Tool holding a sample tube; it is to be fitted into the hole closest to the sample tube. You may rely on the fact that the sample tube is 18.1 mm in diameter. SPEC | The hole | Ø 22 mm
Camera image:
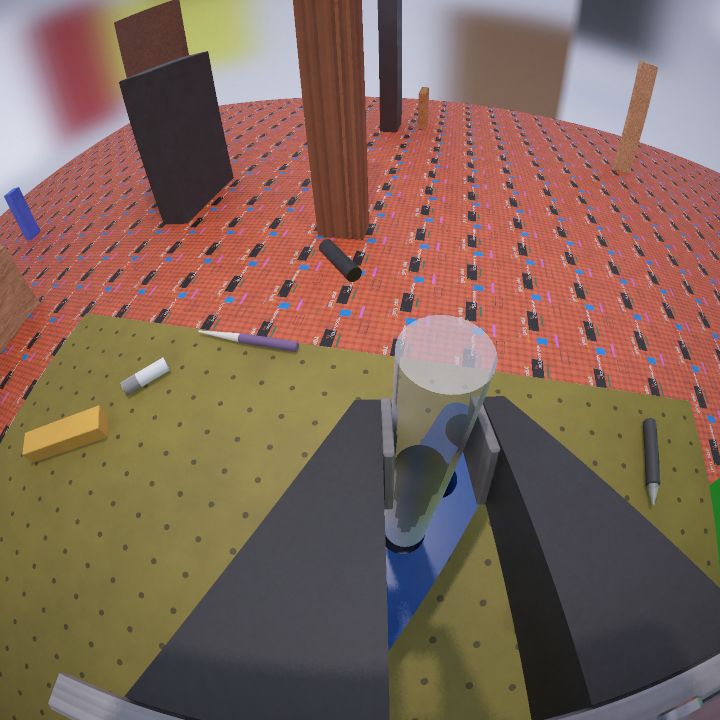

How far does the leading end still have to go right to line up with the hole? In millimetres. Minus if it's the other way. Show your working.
Leading end at [405, 527], hole at [402, 532]
Gap along the axis ≈ 23.8 mm
Pushed straight in, it lands at [401, 539]
Its miss has a component of 1.0 px left
Scale that way ≈ 2.08 px/mm
Offset = 1.0 / 2.08 = 0.5 mm
So: 0.5

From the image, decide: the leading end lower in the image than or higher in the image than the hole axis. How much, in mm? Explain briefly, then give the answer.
Leading end at [405, 527], hole at [402, 532]
Gap along the axis ≈ 23.8 mm
Pushed straight in, it lands at [401, 539]
Its miss has a component of 7.0 px down in the image
Scale that way ≈ 1.96 px/mm
Offset = 7.0 / 1.96 = 3.6 mm
So: 3.6 mm lower
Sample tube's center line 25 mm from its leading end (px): [409, 509]
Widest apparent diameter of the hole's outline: 45 px
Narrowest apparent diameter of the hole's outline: 42 px
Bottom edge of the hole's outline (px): [403, 553]
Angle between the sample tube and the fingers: 68 degrees
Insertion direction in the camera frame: [0.03, 0.63, 0.77]
